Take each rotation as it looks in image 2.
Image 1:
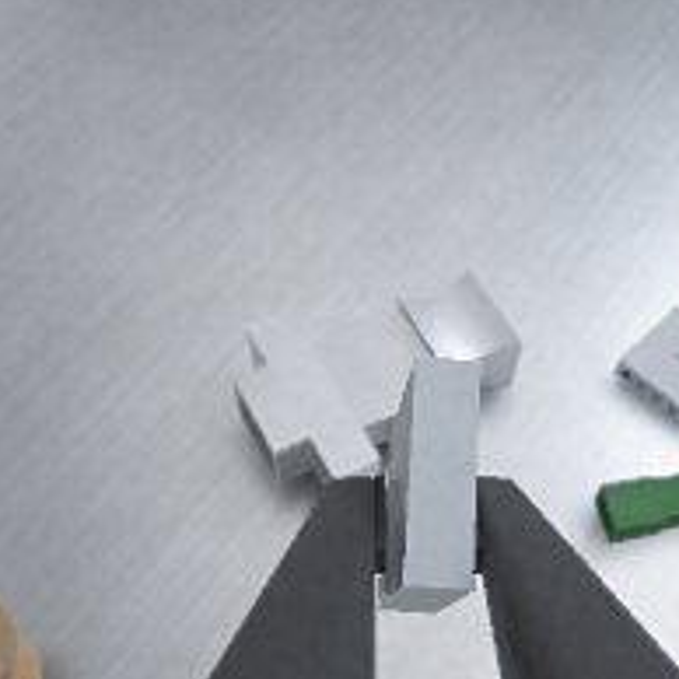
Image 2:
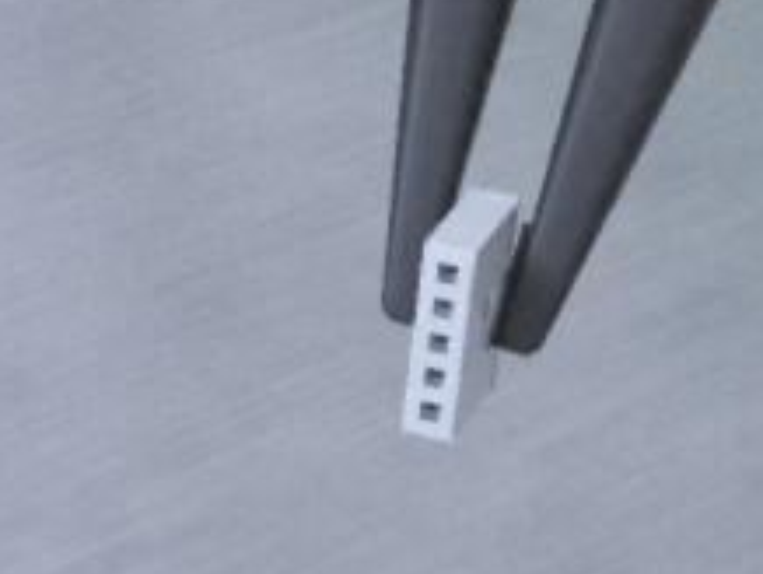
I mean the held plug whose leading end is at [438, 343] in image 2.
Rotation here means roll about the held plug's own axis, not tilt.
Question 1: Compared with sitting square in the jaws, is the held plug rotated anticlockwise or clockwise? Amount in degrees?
anticlockwise, 4 deg
